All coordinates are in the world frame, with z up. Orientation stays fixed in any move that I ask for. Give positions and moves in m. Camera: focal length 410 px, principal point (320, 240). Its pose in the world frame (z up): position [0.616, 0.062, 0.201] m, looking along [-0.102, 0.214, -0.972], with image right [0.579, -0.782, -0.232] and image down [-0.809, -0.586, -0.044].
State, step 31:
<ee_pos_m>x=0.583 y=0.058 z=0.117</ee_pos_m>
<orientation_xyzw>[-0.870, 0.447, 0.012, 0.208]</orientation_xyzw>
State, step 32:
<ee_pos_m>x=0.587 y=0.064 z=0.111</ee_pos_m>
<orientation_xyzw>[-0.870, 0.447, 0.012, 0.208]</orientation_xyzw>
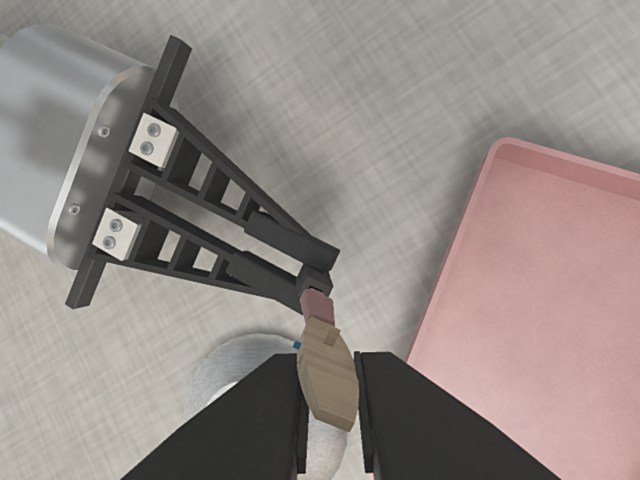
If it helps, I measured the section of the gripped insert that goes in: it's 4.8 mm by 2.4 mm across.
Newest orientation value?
[-0.870, 0.447, 0.012, 0.208]
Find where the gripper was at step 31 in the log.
x=0.583 y=0.058 z=0.117
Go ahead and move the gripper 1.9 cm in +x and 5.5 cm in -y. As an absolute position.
x=0.606 y=0.009 z=0.111
